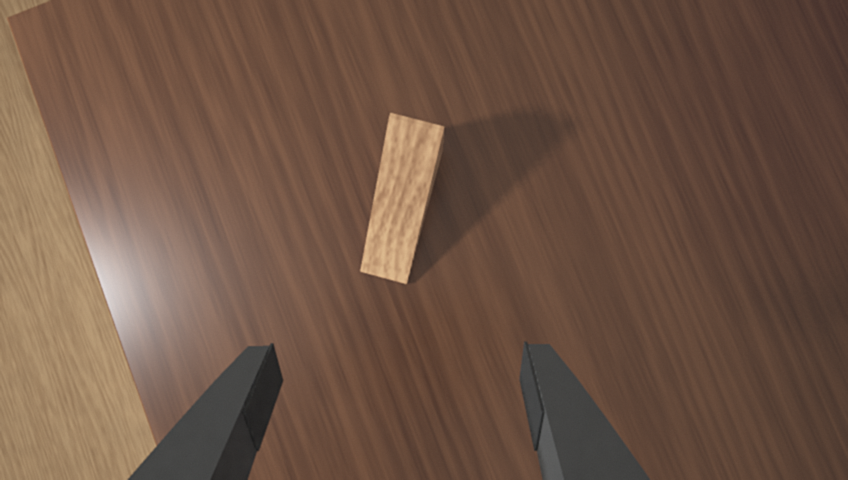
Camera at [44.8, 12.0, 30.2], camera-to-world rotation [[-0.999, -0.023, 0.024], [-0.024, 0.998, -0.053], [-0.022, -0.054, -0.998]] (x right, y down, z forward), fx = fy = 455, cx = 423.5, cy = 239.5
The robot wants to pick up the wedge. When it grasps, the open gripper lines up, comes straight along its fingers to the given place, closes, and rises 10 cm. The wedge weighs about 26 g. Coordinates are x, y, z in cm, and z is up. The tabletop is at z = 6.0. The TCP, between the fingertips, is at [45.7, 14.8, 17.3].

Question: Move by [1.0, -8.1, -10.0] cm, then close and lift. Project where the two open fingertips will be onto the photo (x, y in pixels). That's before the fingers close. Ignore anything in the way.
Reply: [333, 160] and [466, 158]

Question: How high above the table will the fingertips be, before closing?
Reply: 1.3 cm

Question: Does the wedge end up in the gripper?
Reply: Yes

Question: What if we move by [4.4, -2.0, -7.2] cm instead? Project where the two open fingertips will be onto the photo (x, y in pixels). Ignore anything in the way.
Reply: [237, 279] and [390, 277]

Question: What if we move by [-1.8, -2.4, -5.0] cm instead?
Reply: [369, 273] and [543, 272]

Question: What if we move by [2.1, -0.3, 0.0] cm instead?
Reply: [206, 347] and [447, 345]

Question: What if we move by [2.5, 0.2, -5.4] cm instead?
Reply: [261, 337] and [431, 336]
